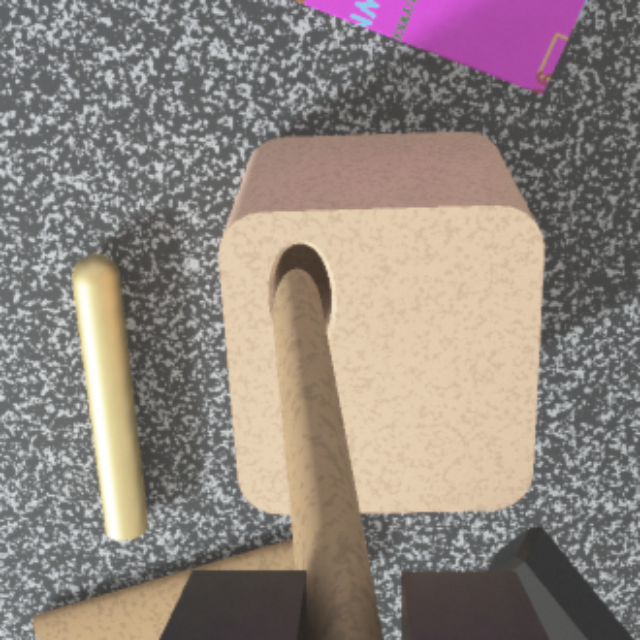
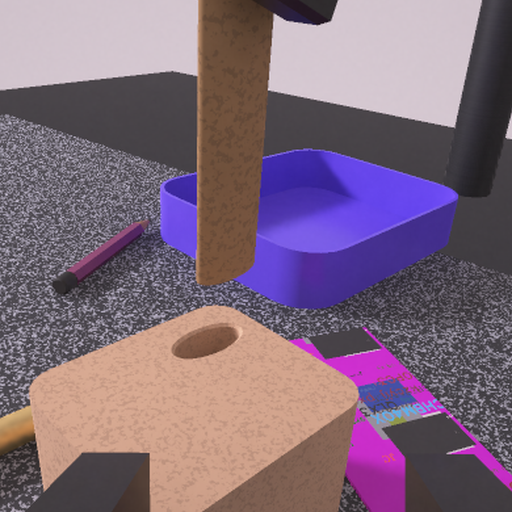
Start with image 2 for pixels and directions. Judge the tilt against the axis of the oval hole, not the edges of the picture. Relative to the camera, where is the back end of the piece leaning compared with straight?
Toward the camera
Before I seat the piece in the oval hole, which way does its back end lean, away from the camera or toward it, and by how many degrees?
Toward the camera, by 9 degrees.
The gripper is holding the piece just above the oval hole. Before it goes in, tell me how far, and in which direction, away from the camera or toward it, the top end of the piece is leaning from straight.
9 degrees, toward the camera
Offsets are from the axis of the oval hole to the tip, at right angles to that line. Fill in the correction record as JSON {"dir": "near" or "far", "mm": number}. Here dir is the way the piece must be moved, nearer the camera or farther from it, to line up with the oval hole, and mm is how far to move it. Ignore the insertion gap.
{"dir": "near", "mm": 4}
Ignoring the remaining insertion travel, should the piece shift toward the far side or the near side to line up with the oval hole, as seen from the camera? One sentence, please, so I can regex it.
It should shift toward the near side.
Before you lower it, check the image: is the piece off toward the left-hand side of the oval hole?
No
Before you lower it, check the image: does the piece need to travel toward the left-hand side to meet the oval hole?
Yes
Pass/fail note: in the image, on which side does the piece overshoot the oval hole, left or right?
Right
